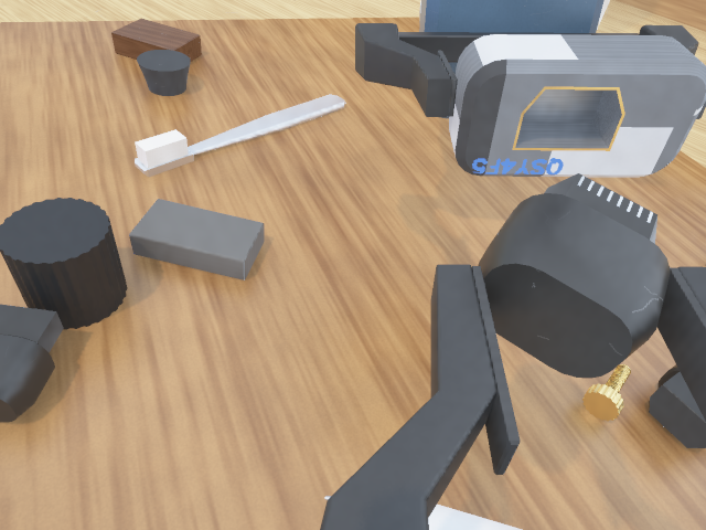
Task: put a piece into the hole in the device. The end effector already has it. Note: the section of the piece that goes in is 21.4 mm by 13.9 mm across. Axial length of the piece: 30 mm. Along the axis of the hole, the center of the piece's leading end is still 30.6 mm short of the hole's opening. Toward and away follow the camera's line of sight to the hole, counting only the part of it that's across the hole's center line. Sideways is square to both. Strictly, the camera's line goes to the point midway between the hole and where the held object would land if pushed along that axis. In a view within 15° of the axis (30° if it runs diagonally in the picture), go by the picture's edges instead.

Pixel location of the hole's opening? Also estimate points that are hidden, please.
[570, 120]
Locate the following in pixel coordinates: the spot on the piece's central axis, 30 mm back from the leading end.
[547, 321]
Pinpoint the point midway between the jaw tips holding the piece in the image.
[565, 285]
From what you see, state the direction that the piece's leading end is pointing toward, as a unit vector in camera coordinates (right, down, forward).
[0.54, -0.57, 0.62]
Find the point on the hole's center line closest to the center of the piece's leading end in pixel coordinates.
[619, 203]
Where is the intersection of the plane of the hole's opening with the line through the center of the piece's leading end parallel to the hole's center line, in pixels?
[553, 135]
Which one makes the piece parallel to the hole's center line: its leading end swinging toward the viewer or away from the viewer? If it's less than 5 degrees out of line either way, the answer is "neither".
Toward
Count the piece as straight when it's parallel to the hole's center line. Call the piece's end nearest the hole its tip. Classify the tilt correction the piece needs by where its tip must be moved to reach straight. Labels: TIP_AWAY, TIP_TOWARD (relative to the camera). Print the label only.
TIP_TOWARD
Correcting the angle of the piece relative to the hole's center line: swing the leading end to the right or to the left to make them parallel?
Left
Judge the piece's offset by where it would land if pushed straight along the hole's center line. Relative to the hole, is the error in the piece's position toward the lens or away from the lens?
Away from the lens
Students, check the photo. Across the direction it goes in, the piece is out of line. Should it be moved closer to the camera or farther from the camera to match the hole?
Closer
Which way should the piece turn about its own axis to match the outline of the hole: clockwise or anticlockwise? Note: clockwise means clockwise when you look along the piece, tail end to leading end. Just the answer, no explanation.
Anticlockwise
